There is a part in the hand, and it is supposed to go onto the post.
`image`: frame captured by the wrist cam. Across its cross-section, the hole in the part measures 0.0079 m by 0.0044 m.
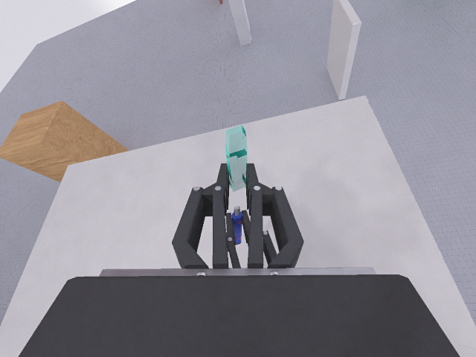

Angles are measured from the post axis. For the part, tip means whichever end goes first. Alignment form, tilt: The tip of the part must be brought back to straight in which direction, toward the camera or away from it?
The tip must be brought back 4° toward the camera.
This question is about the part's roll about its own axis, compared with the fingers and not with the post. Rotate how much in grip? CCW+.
-24°
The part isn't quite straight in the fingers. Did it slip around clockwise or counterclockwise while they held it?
It slipped around counterclockwise, 24 degrees.
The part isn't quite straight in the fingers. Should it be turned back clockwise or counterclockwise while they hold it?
It should be turned back clockwise, 24 degrees.
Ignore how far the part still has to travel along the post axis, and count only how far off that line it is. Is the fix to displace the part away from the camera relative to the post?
Yes
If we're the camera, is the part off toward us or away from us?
toward us
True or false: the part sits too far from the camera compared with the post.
False
